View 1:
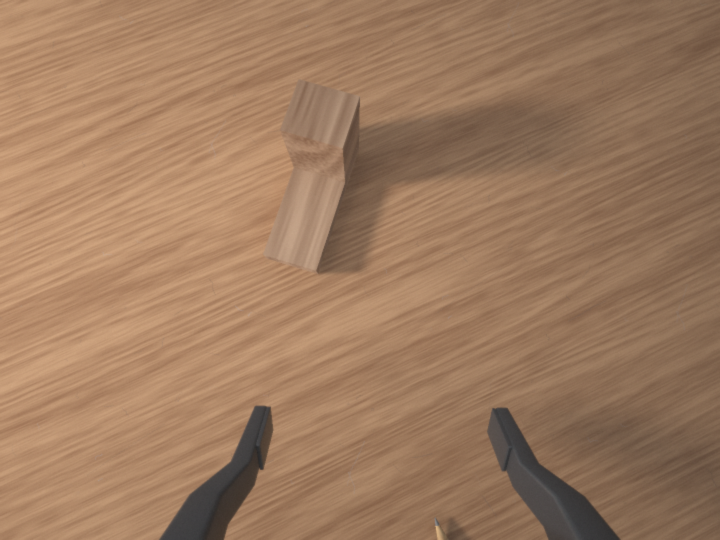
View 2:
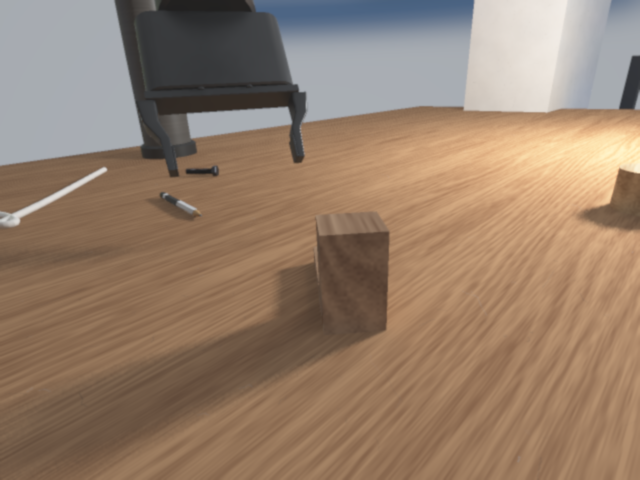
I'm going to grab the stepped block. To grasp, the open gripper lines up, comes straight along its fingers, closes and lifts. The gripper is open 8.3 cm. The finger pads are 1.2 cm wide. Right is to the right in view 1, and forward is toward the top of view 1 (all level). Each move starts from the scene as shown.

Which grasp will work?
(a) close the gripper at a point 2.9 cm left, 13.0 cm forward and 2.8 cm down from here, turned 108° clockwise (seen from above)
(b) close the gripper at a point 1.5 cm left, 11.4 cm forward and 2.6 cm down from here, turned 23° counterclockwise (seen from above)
(a)

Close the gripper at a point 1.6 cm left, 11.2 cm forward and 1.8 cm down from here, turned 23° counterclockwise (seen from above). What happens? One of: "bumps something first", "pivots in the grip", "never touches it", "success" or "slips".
slips

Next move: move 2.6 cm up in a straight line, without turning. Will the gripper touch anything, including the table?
No
